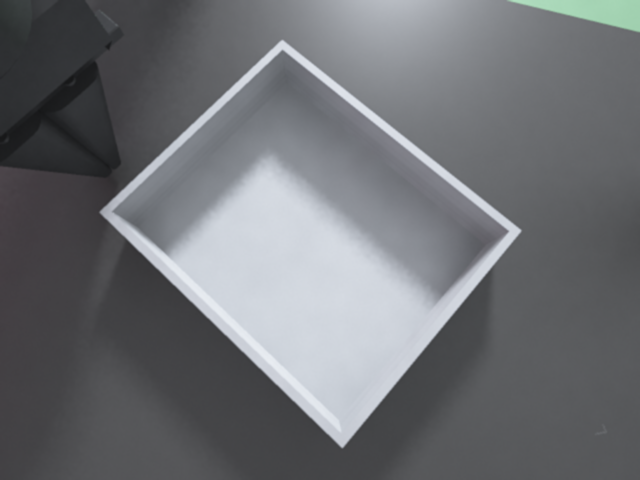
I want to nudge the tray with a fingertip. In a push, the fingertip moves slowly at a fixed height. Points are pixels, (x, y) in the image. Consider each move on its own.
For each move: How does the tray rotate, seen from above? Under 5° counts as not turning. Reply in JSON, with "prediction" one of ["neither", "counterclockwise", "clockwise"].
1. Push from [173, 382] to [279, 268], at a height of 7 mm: {"prediction": "neither"}
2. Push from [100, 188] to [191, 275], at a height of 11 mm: {"prediction": "counterclockwise"}
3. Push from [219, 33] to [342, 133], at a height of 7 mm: {"prediction": "clockwise"}
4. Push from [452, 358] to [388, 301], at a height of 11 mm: {"prediction": "neither"}
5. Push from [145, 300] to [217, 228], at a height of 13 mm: {"prediction": "clockwise"}
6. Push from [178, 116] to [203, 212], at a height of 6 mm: {"prediction": "counterclockwise"}
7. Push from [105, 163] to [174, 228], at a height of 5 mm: {"prediction": "counterclockwise"}
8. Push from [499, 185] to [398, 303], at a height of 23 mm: {"prediction": "clockwise"}
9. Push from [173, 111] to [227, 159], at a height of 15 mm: {"prediction": "neither"}
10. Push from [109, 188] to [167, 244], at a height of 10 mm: {"prediction": "counterclockwise"}
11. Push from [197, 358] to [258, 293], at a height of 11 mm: {"prediction": "neither"}
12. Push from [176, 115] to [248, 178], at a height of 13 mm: {"prediction": "neither"}
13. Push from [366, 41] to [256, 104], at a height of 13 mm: {"prediction": "counterclockwise"}
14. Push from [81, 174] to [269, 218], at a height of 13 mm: {"prediction": "neither"}
